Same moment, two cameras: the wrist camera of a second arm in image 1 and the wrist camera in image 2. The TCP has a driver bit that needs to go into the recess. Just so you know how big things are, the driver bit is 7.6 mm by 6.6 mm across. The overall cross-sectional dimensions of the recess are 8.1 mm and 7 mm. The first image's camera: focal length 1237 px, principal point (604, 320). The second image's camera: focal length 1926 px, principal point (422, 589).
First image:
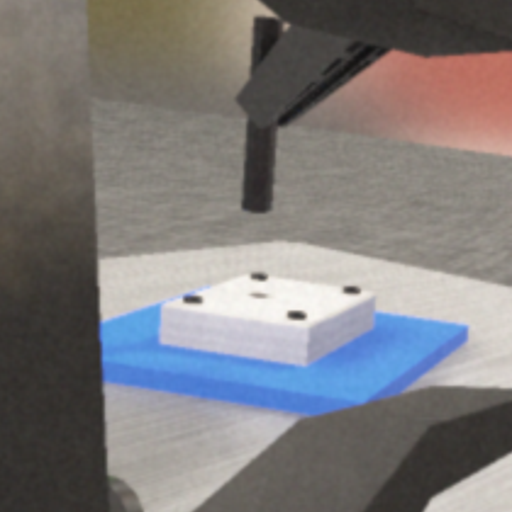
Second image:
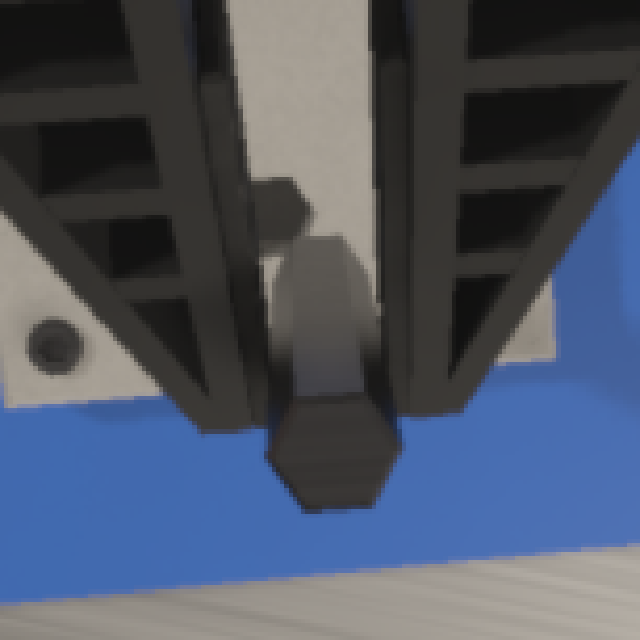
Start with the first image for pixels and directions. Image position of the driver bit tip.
(256, 211)

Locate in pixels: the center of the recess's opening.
(261, 295)

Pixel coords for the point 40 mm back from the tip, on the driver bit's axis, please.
(266, 54)

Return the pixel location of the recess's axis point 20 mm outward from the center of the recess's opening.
(266, 221)

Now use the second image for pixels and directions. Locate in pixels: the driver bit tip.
(320, 277)

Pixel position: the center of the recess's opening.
(271, 218)

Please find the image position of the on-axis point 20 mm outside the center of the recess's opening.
(269, 260)

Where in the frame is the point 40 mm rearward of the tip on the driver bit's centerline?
(330, 410)

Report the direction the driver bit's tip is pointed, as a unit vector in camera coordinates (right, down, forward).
[-0.06, -0.34, 0.94]

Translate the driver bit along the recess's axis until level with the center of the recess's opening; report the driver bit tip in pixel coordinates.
(316, 227)

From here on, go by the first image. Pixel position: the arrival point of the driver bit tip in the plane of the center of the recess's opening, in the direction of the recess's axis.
(250, 297)

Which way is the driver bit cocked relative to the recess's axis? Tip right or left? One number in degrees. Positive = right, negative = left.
0

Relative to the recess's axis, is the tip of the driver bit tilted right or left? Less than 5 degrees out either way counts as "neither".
neither

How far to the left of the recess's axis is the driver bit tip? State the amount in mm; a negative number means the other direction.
+2.6

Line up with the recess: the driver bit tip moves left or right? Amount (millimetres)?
Right, 2.6 mm

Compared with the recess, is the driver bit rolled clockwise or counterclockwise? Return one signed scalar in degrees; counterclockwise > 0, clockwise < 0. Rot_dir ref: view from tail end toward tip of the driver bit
-1

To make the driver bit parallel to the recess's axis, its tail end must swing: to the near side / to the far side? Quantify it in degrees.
0 degrees

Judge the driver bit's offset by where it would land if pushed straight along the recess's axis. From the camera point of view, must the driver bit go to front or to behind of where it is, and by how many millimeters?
To behind, 3.1 mm
